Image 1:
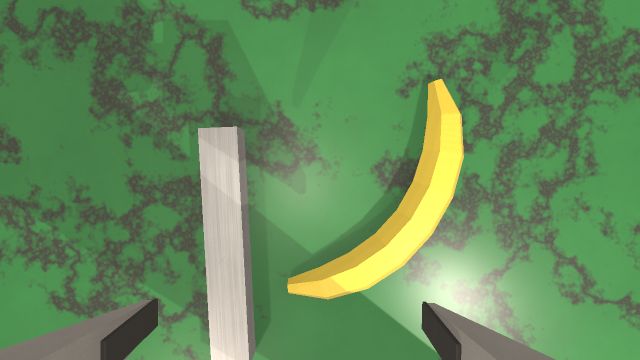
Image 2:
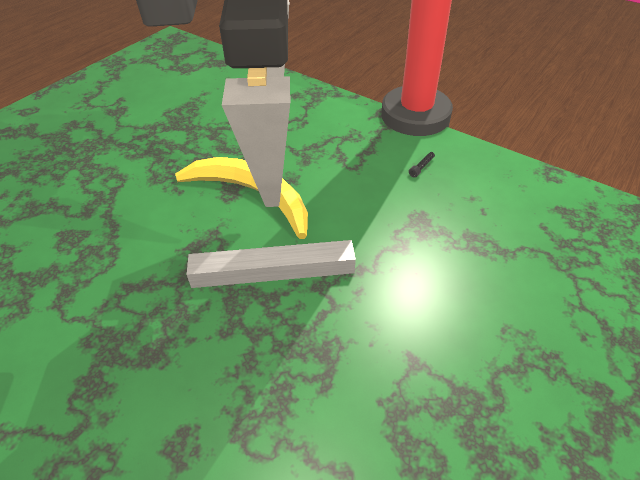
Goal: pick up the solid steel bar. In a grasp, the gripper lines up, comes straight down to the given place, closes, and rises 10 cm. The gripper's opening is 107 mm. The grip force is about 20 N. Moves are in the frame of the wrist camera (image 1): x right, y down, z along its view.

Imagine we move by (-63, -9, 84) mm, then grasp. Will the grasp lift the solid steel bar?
Yes

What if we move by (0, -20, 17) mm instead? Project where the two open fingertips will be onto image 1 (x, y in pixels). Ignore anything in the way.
(177, 252) and (409, 255)
